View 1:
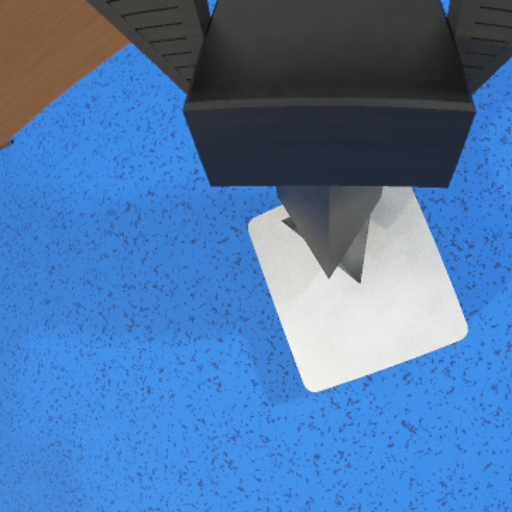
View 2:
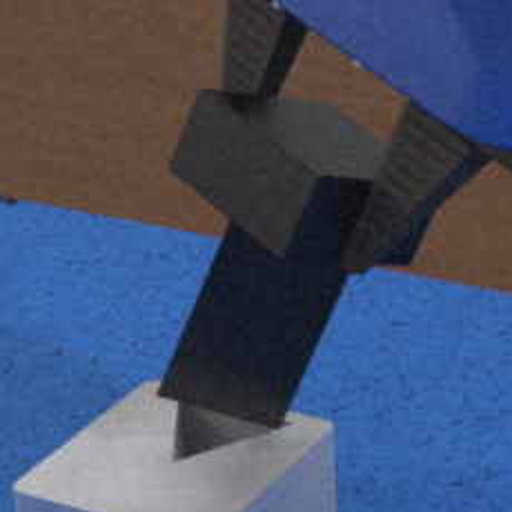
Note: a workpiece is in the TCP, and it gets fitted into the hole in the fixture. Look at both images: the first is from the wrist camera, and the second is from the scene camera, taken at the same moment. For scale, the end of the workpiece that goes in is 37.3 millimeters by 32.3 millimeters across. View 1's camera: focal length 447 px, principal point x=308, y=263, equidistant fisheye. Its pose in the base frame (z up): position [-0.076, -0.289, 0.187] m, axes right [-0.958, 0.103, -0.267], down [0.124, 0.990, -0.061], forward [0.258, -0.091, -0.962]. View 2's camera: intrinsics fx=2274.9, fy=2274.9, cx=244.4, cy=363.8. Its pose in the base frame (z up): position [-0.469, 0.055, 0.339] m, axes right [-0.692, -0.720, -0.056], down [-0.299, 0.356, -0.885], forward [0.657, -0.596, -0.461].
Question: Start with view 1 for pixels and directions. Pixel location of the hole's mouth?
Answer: x=338, y=227

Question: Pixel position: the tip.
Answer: x=329, y=222

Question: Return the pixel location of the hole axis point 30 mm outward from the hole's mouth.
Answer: x=317, y=213

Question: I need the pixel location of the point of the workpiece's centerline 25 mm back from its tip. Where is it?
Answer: x=329, y=179

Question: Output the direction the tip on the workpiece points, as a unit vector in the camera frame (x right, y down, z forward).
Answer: [0.04, 0.43, 0.90]

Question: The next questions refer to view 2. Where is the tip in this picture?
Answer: x=212, y=394

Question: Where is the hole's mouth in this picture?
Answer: x=215, y=426

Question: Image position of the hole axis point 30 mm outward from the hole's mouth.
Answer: x=208, y=331

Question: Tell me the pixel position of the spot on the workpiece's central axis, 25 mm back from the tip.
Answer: x=245, y=318

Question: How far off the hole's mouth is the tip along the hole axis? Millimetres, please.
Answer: 9.6 mm

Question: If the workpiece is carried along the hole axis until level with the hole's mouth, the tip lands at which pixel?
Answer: x=214, y=424

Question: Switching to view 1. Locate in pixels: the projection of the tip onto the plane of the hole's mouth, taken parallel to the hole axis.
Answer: x=335, y=226

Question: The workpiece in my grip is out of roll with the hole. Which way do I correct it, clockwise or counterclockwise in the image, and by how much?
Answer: Counterclockwise, by 19°.

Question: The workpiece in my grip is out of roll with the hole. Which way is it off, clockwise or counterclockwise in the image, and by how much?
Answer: Clockwise, by 19°.

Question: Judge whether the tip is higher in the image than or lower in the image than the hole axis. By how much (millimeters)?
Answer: 0.5 mm higher

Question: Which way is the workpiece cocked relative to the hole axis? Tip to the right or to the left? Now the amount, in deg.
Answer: 12 degrees left

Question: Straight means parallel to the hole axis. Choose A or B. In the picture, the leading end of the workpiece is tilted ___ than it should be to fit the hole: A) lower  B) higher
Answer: A

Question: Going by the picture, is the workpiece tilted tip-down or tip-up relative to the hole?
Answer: tip-down
